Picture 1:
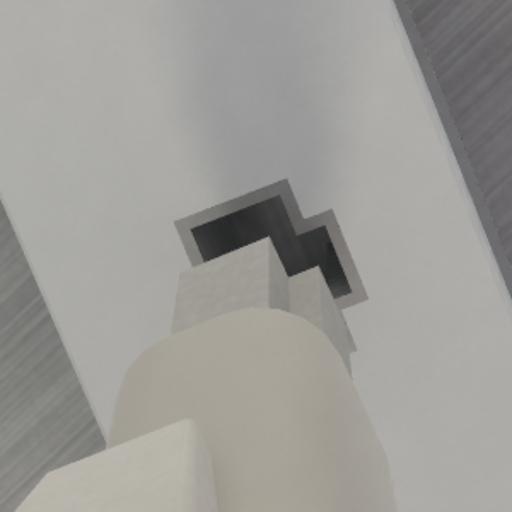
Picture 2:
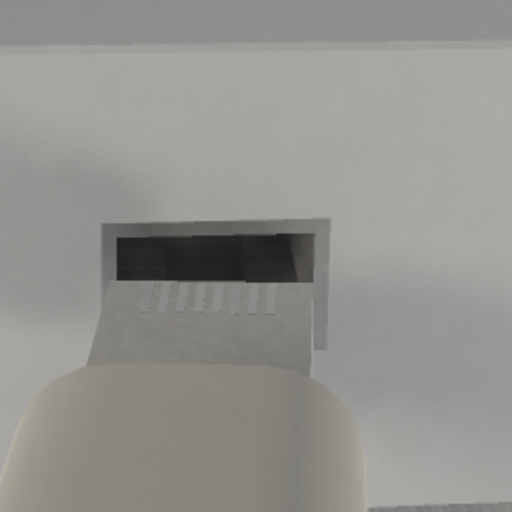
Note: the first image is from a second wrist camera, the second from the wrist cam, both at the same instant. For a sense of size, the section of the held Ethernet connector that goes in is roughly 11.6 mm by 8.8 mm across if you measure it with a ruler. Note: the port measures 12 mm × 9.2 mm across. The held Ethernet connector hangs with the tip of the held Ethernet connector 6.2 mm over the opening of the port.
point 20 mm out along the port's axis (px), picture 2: [241, 476]
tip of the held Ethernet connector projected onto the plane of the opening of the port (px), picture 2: [206, 282]
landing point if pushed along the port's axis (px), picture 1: [263, 295]
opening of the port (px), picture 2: [215, 287]
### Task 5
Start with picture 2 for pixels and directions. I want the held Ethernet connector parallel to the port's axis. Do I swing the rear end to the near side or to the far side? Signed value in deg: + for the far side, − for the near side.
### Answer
1
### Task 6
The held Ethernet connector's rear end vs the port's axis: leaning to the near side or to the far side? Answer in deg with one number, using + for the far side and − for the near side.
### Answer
-1
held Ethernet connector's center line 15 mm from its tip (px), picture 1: [255, 443]
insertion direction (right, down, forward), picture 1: [0.02, -0.12, 0.99]
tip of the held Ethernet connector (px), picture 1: [258, 324]
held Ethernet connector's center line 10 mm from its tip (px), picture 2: [198, 426]
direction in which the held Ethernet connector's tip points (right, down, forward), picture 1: [-0.03, -0.24, 0.97]
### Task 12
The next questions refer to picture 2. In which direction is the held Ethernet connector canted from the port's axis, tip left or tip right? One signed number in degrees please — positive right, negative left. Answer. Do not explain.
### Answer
8
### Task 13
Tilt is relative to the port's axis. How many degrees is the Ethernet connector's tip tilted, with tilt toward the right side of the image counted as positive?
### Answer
8°
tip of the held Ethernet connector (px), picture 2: [212, 331]
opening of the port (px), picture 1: [265, 286]
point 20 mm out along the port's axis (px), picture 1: [247, 394]
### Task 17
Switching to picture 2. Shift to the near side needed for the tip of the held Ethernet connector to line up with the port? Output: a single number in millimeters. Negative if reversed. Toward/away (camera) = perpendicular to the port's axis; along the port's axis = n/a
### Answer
-0.5
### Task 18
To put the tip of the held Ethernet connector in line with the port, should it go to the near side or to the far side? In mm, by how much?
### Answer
0.5 mm to the far side
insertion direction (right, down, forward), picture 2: [-0.10, -0.25, 0.96]
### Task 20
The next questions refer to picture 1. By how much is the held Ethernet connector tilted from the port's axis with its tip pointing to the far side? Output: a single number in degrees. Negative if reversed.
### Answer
-7
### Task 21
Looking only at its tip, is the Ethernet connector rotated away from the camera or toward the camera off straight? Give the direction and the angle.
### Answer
Toward the camera, 7°
